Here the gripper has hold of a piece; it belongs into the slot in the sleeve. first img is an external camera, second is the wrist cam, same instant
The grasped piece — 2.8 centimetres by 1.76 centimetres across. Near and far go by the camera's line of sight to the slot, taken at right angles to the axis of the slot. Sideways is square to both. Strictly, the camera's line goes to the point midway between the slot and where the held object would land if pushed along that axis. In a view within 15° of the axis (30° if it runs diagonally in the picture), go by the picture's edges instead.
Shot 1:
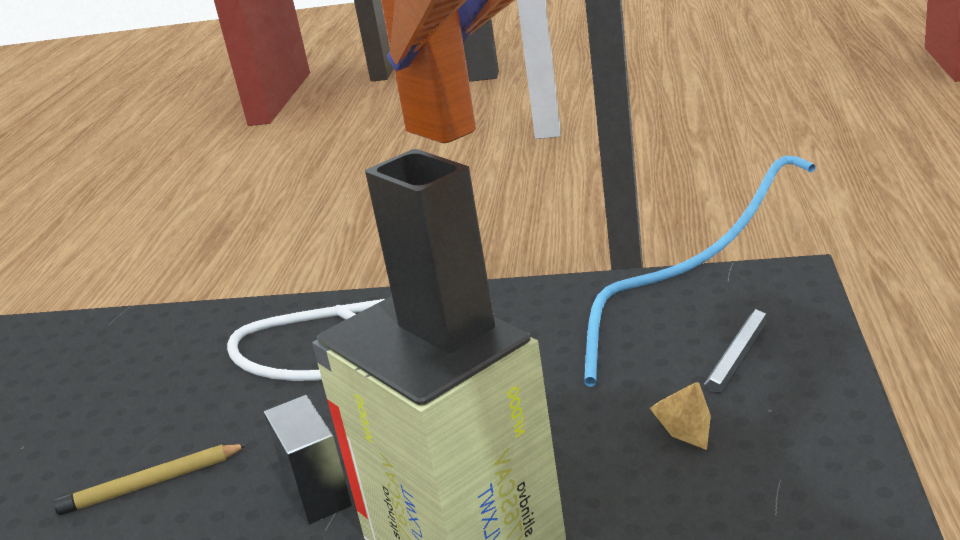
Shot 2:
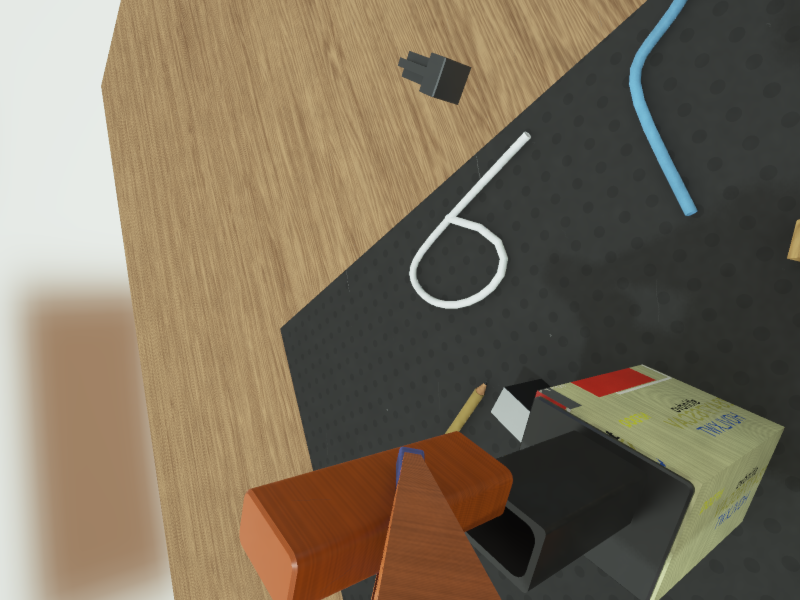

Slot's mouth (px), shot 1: (416,168)
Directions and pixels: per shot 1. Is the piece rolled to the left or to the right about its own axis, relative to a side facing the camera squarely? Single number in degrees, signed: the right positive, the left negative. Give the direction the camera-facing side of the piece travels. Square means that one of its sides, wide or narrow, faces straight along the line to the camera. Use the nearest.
34.3
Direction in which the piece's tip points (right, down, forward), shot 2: [0.76, -0.03, 0.64]
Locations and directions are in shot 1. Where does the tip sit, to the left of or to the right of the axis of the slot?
Right
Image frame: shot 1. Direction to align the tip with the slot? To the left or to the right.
Left
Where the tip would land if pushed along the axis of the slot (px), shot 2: (491,466)
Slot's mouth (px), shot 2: (494,527)
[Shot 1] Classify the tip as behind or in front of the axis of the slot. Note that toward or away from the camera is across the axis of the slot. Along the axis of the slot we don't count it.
Behind
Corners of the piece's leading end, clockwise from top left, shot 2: (456,430), (514,473), (501,515), (446,468)
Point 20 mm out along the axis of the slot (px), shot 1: (406,119)
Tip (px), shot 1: (440,131)
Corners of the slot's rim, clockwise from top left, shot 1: (371,169), (413,151), (462,167), (419,187)
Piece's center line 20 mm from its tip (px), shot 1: (432,82)
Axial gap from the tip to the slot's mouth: 6.9 mm
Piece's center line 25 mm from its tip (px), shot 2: (423,491)
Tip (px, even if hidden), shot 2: (477,471)
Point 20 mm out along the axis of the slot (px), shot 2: (454,547)
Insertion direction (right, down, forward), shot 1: [0.15, 0.87, 0.47]
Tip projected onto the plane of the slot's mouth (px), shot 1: (443,147)
